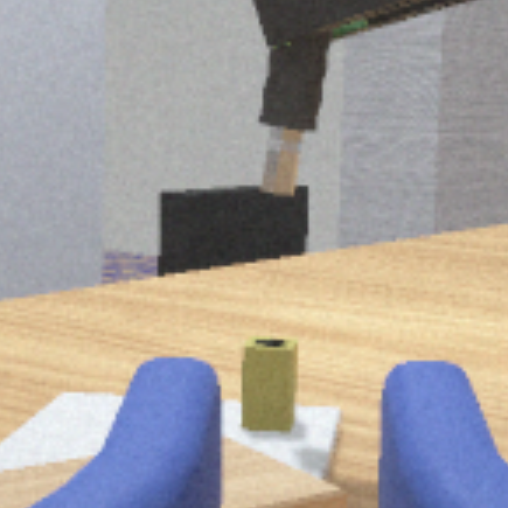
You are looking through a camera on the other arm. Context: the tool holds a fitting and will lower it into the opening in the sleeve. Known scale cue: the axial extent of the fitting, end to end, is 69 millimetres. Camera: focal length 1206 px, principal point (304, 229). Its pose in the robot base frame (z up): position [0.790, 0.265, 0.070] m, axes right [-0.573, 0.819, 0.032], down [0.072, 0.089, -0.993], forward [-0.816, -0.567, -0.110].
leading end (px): (277, 192)
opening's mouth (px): (271, 342)
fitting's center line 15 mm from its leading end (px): (289, 116)
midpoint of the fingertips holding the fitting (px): (274, 26)
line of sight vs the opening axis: 78°
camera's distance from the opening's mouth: 24.1 cm
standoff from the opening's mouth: 30 mm
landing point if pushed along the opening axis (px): (273, 342)

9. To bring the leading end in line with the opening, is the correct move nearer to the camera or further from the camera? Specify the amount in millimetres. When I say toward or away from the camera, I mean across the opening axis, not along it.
Can't tell exactly from this view: probably between 11 mm nearer and 4 mm further. I'd look again from closer, or from another side.

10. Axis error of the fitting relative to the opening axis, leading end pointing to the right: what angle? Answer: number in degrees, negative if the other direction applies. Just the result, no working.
-7

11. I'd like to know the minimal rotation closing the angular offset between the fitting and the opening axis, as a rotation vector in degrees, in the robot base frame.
[7, 2, 0]

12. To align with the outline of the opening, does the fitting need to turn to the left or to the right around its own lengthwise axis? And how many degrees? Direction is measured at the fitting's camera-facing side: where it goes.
Can't tell exactly from this view: somewhere between 17° left and 30° right. I'd look again from closer, or from another side.

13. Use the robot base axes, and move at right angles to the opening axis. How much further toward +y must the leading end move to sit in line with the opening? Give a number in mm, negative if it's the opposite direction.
0

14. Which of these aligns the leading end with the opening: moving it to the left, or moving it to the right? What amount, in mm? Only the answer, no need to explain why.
0 mm

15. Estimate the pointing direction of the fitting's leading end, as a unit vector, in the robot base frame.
[0.04, -0.13, -0.99]

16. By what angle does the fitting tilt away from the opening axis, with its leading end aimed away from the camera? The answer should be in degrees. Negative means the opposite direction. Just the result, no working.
3
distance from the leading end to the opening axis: 0 mm
